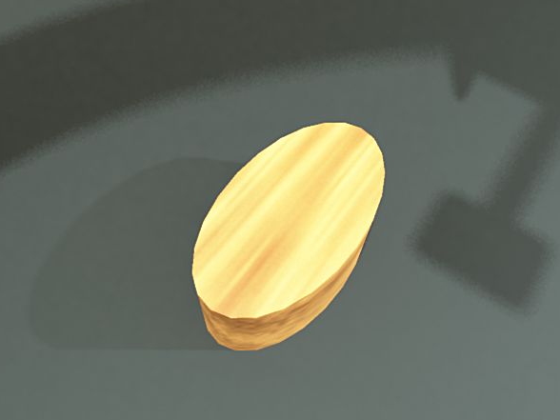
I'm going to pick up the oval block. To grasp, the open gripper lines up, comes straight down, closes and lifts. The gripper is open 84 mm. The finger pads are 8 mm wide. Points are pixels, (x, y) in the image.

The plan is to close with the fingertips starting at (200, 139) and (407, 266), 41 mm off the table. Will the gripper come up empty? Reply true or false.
true
